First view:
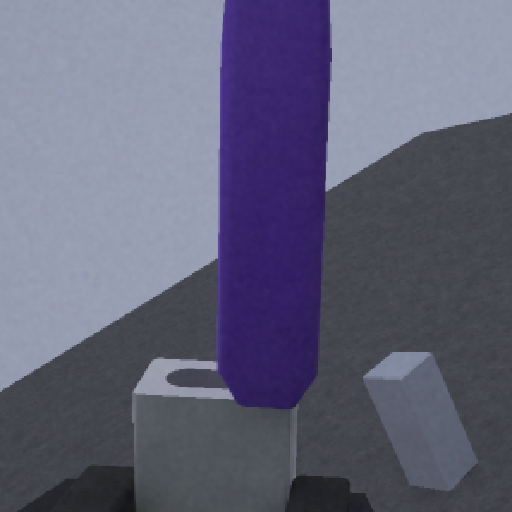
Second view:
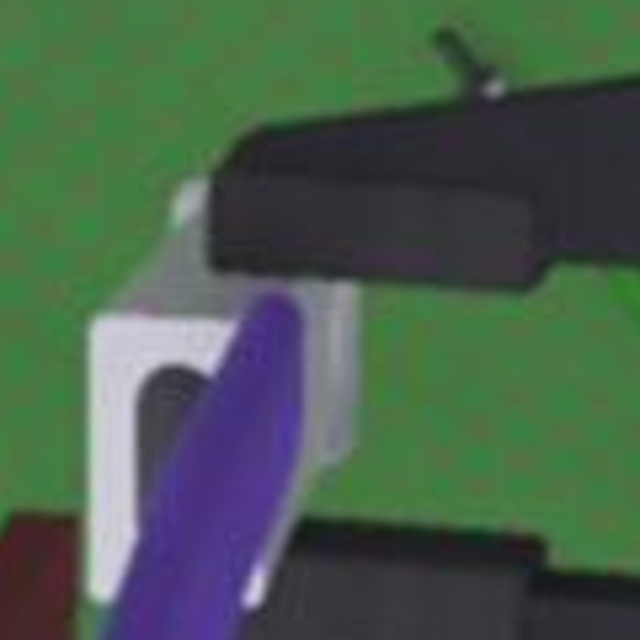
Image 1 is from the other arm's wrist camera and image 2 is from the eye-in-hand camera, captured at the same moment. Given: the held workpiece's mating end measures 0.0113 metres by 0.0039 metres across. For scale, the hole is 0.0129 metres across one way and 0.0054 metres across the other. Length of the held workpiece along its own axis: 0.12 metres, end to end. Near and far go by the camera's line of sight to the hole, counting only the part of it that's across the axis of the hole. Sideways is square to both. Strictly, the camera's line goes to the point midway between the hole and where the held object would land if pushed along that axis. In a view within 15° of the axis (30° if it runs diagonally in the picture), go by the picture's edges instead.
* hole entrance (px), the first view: (219, 379)
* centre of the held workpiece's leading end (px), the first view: (266, 403)
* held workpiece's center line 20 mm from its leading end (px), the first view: (271, 236)
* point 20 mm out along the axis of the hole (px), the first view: (221, 218)
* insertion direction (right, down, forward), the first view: [-0.06, 0.96, 0.26]
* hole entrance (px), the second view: (176, 462)
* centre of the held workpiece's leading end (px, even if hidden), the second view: (279, 367)
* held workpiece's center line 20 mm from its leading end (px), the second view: (240, 454)
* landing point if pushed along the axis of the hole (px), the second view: (279, 366)
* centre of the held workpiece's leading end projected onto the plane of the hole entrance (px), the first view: (266, 404)
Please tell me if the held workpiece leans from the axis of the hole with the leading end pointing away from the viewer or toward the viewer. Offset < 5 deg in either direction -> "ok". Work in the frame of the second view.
ok
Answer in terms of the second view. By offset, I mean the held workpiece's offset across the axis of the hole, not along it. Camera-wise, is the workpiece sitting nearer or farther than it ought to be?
nearer
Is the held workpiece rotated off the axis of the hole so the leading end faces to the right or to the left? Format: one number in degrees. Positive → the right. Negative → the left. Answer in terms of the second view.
-2
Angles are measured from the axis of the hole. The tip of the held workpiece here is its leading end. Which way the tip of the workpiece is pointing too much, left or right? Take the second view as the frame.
It points too much to the left.
